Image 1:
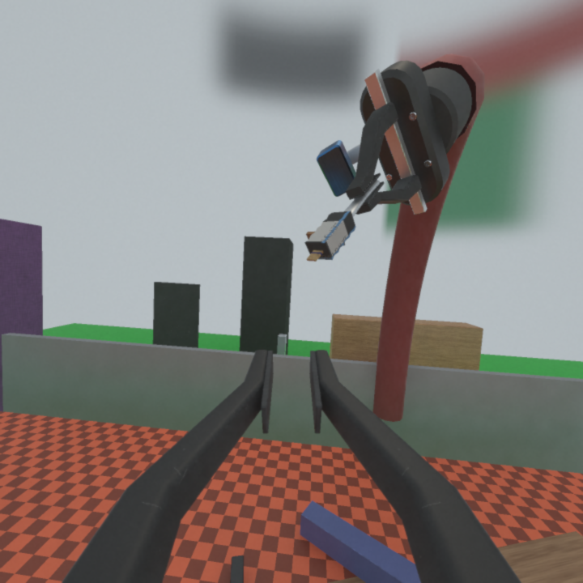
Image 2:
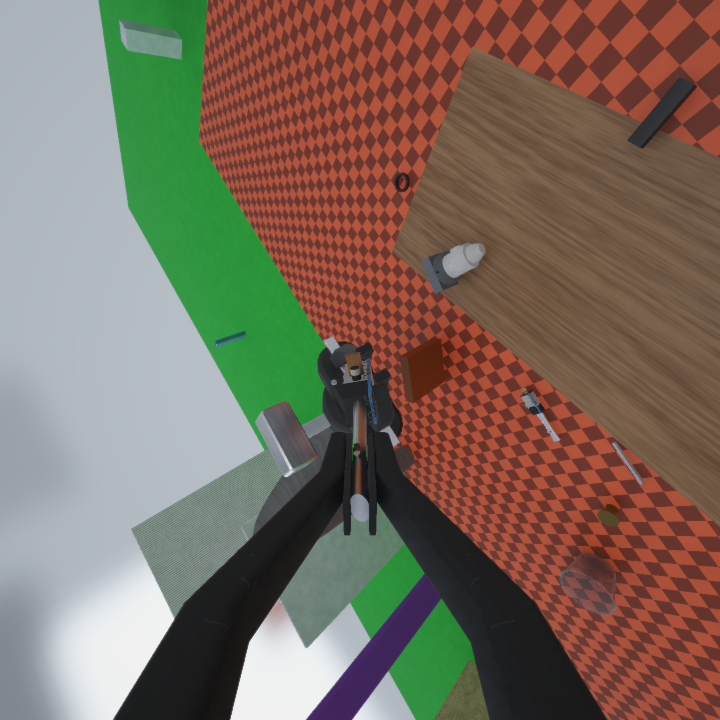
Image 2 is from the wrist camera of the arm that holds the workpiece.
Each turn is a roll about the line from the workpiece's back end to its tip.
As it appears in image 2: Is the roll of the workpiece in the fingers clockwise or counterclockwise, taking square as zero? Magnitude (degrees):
Counterclockwise, 10°
